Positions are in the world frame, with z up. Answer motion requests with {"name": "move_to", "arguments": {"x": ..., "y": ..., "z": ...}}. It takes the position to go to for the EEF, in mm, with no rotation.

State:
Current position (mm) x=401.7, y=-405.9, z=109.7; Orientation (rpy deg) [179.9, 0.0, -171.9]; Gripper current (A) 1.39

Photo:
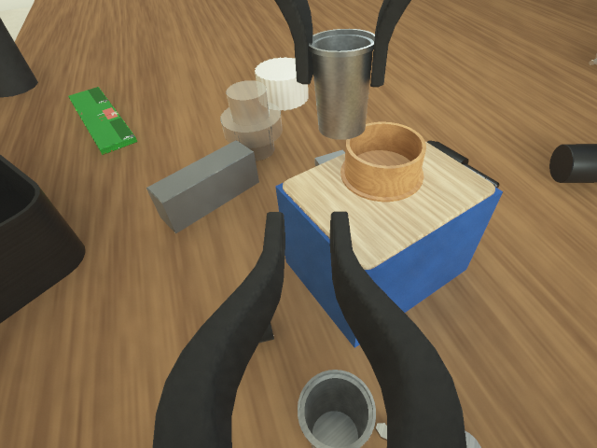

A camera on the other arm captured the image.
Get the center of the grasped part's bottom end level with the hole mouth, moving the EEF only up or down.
{"name": "move_to", "arguments": {"x": 401.7, "y": -405.9, "z": 107.6}}
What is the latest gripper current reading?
1.39 A
